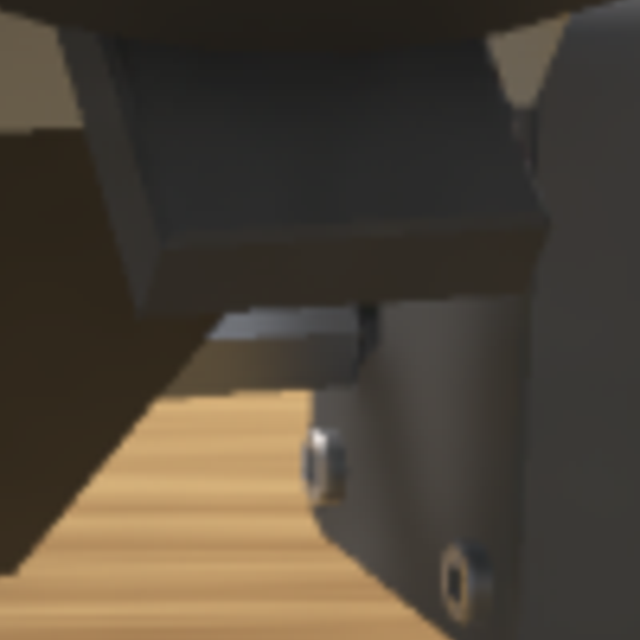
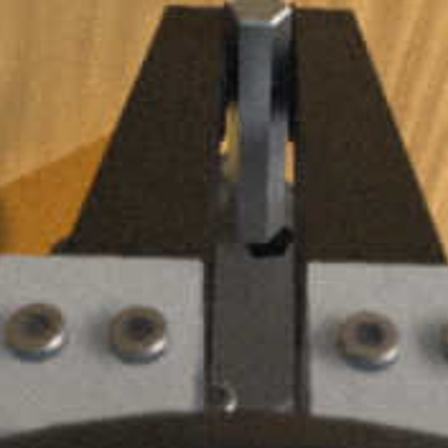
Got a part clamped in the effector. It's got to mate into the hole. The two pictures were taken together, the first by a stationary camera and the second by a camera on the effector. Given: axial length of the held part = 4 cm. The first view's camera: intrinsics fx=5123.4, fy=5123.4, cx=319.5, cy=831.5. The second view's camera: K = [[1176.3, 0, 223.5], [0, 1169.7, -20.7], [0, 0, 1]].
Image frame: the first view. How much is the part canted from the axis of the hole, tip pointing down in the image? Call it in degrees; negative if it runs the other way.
-0.1
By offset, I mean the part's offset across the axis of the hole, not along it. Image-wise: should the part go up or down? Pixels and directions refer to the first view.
Up
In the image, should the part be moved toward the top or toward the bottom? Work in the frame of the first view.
Top
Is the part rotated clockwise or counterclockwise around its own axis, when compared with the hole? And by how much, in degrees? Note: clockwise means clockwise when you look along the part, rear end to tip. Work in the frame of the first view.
15.6° clockwise
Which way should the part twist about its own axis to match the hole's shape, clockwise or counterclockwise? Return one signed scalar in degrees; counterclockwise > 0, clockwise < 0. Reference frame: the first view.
15.6
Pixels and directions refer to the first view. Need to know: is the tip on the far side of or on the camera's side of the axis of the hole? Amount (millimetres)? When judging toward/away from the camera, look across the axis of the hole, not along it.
0.0 mm
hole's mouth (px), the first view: [361, 298]
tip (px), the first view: [346, 331]
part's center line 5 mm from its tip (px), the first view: [269, 335]
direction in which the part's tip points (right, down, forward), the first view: [0.94, -0.09, 0.32]
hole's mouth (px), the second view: [266, 237]
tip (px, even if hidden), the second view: [255, 225]
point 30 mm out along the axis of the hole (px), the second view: [270, 80]
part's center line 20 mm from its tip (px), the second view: [257, 124]
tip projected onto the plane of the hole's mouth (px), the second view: [255, 230]
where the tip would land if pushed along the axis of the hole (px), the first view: [363, 329]
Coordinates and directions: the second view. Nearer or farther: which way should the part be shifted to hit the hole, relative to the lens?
Nearer
